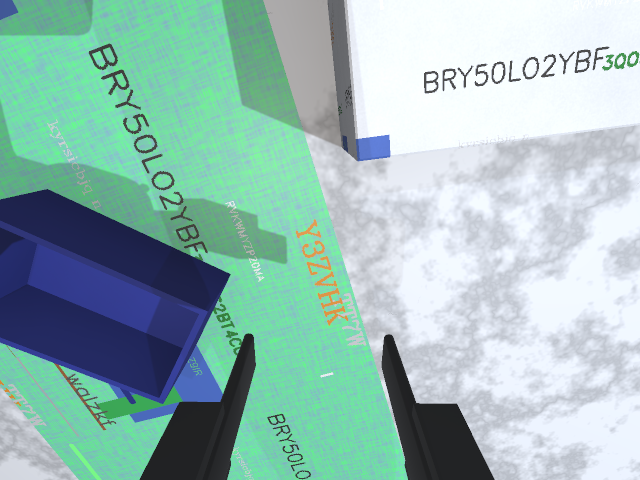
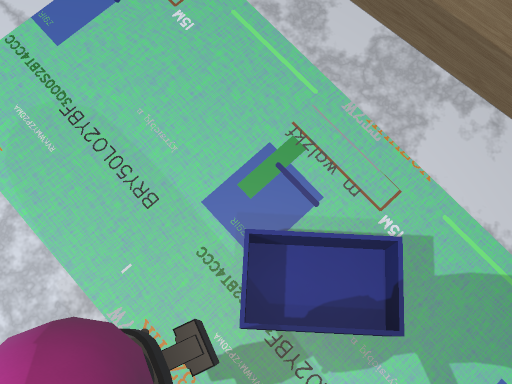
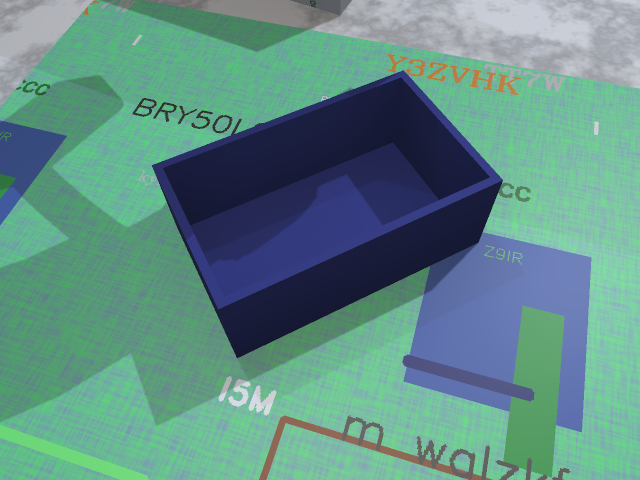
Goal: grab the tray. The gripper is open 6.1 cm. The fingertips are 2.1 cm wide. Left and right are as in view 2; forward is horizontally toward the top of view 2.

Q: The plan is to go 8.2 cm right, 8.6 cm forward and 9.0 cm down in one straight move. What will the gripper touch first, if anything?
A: The tray
